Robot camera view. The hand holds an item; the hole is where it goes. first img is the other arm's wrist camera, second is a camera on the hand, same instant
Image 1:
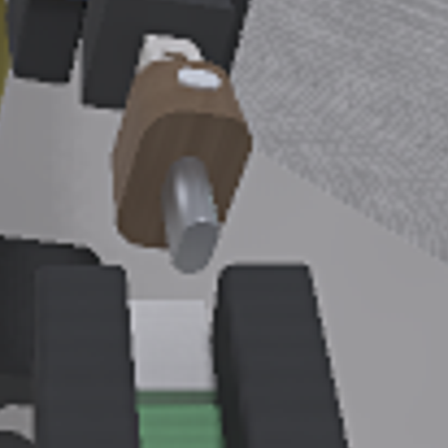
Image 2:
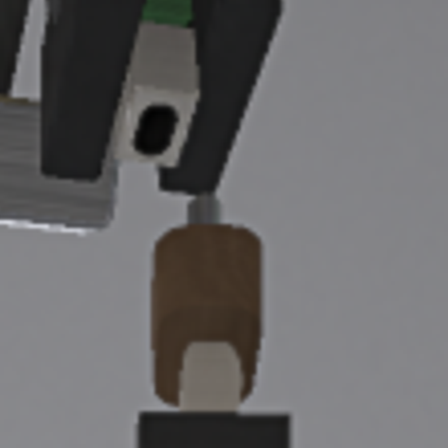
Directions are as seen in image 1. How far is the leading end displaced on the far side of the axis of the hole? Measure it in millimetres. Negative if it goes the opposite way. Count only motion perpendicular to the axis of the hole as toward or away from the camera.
1.1
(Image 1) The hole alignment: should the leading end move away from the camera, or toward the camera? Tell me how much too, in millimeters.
1.1 mm toward
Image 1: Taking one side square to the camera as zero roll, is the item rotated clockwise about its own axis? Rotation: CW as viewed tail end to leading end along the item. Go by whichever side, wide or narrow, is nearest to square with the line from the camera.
No
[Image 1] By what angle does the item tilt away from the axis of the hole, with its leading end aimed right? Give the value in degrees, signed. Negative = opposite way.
3
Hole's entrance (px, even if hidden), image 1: (156,339)
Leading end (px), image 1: (196,248)
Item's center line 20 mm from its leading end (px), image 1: (168,117)
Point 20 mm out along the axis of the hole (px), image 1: (141,188)
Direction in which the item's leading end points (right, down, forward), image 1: [0.04, 0.73, -0.68]
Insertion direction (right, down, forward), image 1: [0.00, 0.75, -0.67]
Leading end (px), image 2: (203,217)
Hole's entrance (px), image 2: (155,130)
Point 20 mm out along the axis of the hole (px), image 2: (164,274)
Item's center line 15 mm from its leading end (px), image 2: (205,329)
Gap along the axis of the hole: 11.9 mm
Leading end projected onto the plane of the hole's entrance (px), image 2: (196,133)
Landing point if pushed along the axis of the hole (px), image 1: (208,342)
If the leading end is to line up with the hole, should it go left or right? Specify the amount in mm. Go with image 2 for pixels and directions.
4.4 mm left
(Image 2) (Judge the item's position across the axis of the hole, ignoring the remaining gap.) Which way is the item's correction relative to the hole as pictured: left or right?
Left
